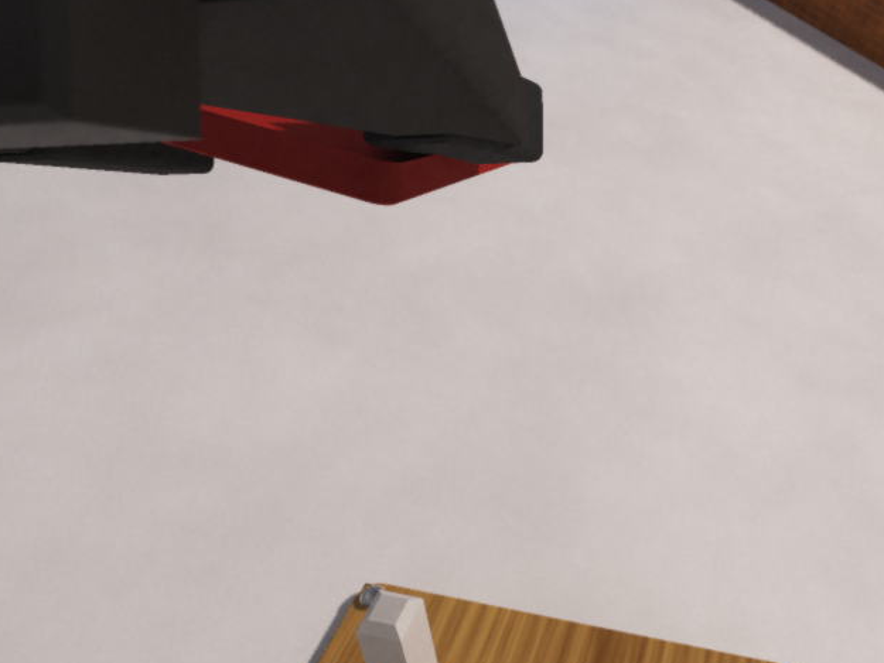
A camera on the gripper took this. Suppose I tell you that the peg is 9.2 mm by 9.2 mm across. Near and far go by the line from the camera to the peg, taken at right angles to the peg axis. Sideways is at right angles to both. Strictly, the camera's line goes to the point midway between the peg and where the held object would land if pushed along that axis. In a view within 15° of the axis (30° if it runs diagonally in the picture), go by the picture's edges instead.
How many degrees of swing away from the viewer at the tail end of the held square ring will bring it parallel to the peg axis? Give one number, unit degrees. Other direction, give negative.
-11

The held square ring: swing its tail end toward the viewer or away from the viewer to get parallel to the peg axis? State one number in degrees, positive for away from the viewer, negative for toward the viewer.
-11

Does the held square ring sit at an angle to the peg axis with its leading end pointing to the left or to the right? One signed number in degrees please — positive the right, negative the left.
-20
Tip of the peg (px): (388, 609)
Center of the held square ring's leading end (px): (311, 135)
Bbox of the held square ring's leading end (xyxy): [8, 87, 523, 209]
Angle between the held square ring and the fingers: 80 degrees
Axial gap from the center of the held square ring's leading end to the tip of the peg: 98 mm
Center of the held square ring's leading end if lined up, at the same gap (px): (261, 137)
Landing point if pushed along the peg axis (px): (420, 606)
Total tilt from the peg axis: 22 degrees
